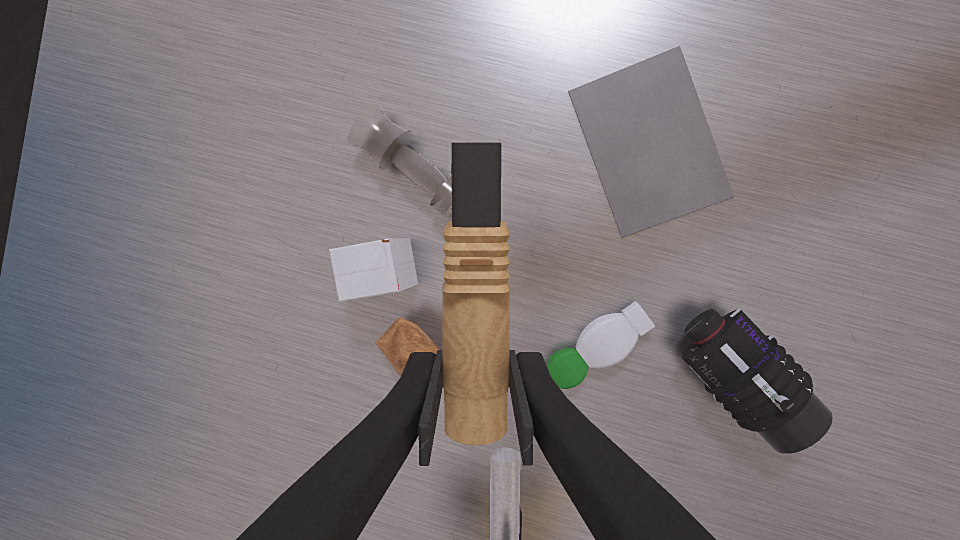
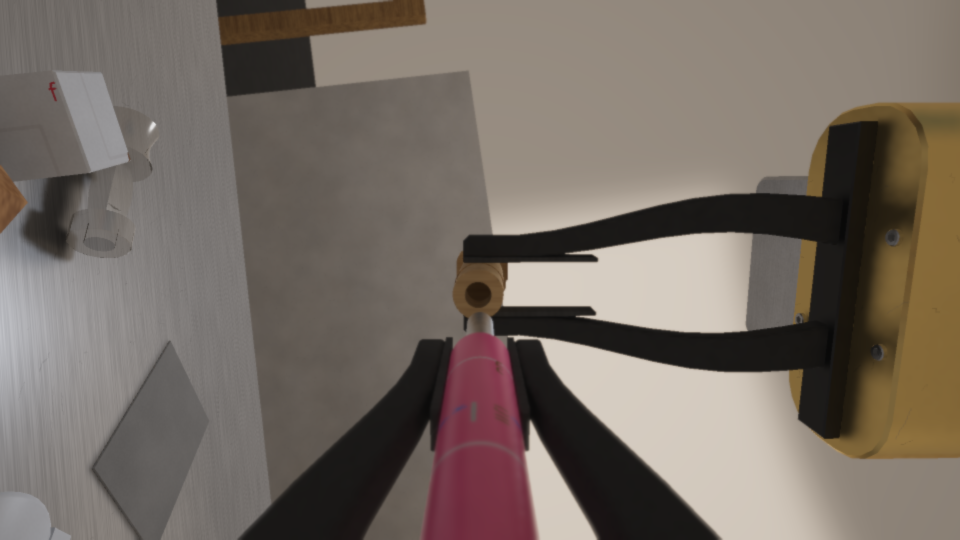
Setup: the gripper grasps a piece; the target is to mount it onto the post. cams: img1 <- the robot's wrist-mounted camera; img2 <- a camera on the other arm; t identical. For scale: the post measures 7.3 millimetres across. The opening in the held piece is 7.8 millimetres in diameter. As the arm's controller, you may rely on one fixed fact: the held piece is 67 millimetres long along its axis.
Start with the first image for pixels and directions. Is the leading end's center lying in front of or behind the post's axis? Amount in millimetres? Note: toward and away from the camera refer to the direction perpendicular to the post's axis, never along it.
behind, 0.3 mm
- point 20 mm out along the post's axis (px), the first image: (506, 375)
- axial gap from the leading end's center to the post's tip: 6.2 mm
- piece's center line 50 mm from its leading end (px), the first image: (476, 221)
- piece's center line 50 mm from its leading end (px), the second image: (482, 267)
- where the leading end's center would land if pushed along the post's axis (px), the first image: (475, 453)
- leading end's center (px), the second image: (478, 295)
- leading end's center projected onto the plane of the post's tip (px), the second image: (478, 299)
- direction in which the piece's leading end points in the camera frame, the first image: [0.00, 0.98, 0.19]
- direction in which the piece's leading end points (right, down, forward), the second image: [-0.03, 0.16, -0.99]
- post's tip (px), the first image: (505, 454)
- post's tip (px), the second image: (480, 324)
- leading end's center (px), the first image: (475, 429)
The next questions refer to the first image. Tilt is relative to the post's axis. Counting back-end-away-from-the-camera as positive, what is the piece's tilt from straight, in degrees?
-1.7 degrees
